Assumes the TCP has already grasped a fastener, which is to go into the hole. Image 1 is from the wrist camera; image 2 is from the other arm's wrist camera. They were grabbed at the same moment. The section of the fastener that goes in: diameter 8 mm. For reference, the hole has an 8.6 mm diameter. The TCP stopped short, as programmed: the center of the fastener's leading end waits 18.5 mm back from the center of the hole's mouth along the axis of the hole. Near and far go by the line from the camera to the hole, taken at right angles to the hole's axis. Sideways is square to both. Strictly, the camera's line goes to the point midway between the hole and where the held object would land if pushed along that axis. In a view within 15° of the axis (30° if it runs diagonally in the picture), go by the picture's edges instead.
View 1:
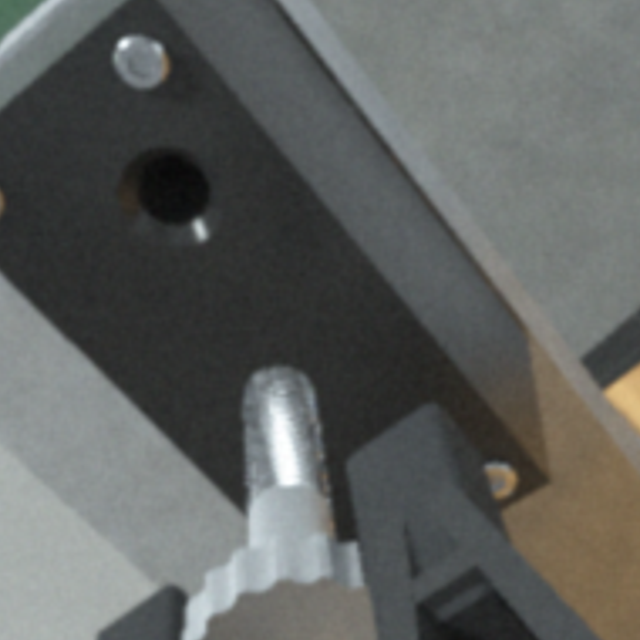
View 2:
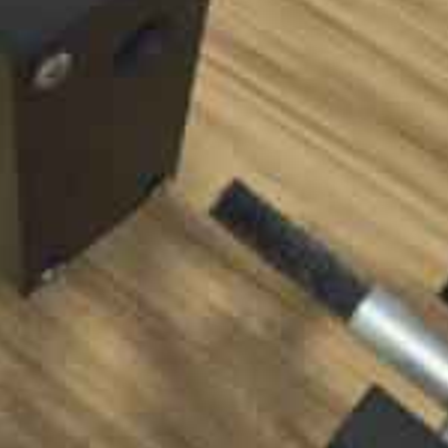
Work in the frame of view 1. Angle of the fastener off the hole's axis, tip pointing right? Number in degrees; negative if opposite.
-5

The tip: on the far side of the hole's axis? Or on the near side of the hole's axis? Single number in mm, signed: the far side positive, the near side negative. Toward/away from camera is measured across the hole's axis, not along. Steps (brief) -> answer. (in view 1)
View 1: tip at [278, 397], hole at [171, 197]
View 2: tip at [221, 196], hole at [141, 47]
Let g be the gap along the axis, d the offset away from view 1's camera, and s the offset to the right in view 1
s ≈ 16.2 mm
In view 1 it looks 16.1 mm out along the axis: 0.42 g + 0.9 d - 0.11 s = 16.1
In view 2 it looks 23.9 mm out along the axis: 0.93 g + 0.08 d + 0.36 s = 23.9
Solving: g = 18.5 mm, d = 11.3 mm
Final answer: 11.3

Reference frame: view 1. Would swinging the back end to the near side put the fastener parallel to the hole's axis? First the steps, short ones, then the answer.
If it were straight, the fastener would be seen about 32° from end-on
It's seen about 27° from end-on
Its back end leans 32 - 27 = 5° to the near side, so its tip points to the far side
Final answer: No

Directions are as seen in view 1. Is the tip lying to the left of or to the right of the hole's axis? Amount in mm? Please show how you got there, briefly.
Tip at [278, 397], hole at [171, 197]
Gap along the axis ≈ 18.5 mm
Pushed straight in, it lands at [288, 316]
Its miss has a component of 139.2 px right
Scale that way ≈ 8.62 px/mm
Offset = 139.2 / 8.62 = 16.1 mm
Final answer: 16.1 mm right
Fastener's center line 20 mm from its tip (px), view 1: [287, 491]
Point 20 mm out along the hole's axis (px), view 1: [145, 278]
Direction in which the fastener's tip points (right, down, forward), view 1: [-0.10, -0.55, 0.83]
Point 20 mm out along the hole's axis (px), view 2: [240, 145]
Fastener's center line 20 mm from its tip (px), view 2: [332, 284]
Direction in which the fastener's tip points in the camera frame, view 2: [-0.74, -0.55, 0.37]
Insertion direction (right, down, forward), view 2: [-0.64, -0.63, 0.44]
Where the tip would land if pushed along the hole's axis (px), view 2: [139, 111]

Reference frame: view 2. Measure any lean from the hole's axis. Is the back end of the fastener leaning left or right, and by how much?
Right, 7°
